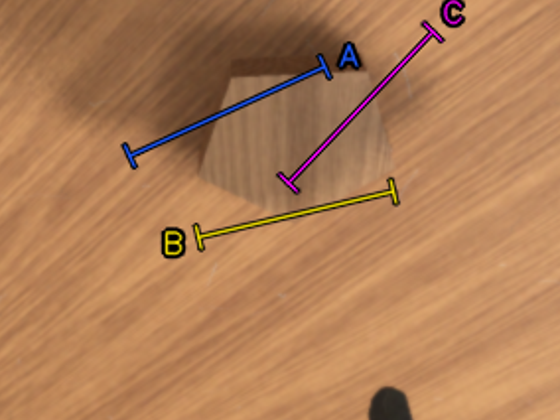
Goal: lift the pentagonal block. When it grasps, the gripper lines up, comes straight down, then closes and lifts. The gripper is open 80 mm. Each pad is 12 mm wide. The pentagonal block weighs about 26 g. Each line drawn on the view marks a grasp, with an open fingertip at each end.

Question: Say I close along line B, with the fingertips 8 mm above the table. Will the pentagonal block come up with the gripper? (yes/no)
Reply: no
